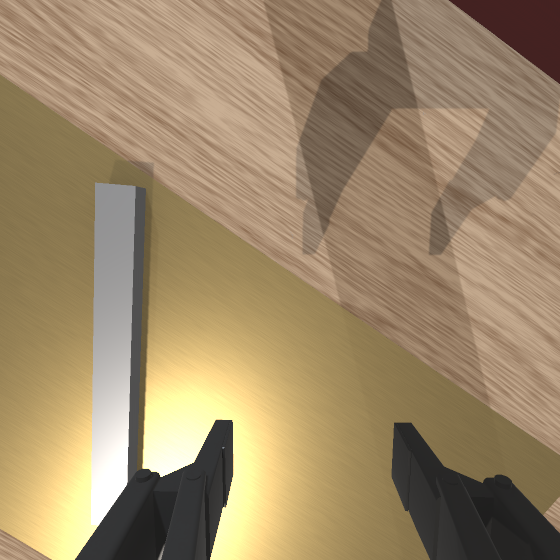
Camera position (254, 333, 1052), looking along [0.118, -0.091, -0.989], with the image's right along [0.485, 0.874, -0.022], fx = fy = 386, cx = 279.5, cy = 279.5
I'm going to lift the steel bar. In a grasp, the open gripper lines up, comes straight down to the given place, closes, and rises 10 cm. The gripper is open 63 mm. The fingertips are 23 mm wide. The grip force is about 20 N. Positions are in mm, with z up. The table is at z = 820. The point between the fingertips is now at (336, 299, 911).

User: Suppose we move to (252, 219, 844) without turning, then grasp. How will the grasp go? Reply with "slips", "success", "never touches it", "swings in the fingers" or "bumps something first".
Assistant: never touches it

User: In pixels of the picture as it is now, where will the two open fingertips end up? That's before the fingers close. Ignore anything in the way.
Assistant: (54, 319) and (165, 320)

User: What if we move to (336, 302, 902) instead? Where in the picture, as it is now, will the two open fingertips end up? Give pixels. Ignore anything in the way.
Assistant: (243, 431) and (394, 433)

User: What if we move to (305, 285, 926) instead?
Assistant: (149, 418) and (328, 421)
